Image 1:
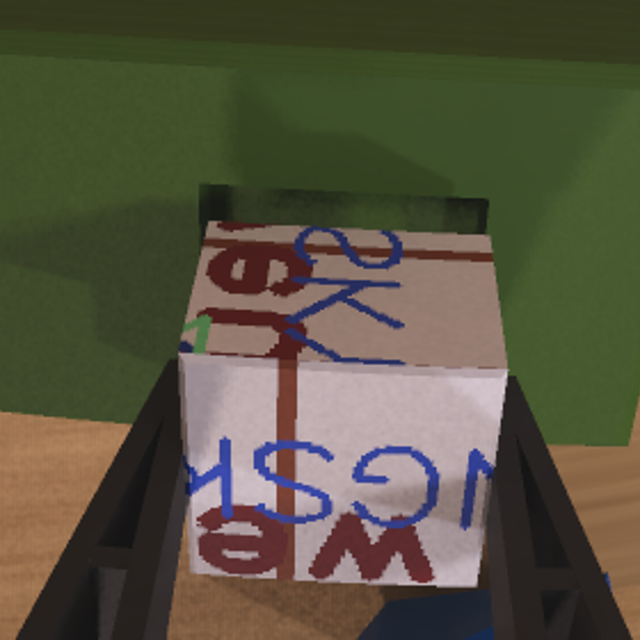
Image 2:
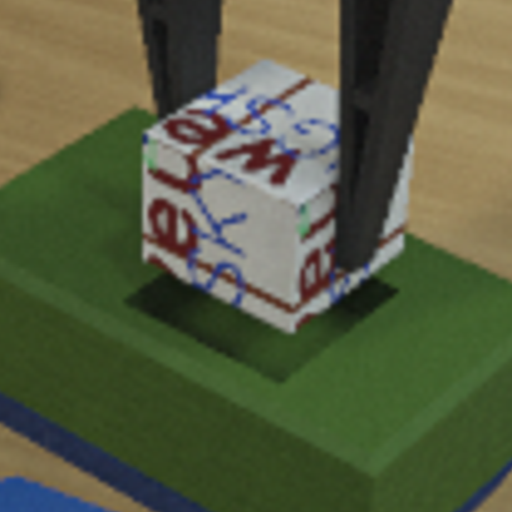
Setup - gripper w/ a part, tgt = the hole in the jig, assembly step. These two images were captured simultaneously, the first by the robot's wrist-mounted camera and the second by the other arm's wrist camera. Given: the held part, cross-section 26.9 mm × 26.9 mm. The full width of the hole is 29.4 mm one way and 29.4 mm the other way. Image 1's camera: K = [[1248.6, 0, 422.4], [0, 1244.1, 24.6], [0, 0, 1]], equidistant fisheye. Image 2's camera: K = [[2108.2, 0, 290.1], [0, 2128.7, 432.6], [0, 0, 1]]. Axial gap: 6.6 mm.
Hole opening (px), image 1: (338, 309)
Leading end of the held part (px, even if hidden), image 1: (344, 337)
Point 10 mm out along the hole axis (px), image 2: (265, 239)
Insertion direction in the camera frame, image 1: [-0.02, -0.38, 0.92]
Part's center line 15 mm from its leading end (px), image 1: (339, 434)
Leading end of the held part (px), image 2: (273, 256)
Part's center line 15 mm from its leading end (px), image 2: (278, 168)
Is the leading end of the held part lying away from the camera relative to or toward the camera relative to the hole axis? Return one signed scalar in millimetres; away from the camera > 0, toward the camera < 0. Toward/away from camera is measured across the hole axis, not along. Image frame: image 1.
-1
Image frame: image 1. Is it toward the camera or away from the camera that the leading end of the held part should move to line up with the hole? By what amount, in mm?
1 mm away
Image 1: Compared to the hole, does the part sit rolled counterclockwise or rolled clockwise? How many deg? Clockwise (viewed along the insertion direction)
0°
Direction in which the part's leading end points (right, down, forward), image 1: [-0.02, -0.38, 0.92]
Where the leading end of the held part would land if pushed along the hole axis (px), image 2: (271, 293)
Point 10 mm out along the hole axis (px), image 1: (335, 367)
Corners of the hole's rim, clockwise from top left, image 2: (121, 301), (246, 215), (401, 290), (280, 384)
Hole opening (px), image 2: (262, 296)
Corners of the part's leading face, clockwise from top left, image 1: (215, 222), (483, 236), (460, 436), (219, 424)
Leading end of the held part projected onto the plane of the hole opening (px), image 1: (345, 300)
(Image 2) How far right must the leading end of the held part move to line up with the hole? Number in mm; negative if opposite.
-1
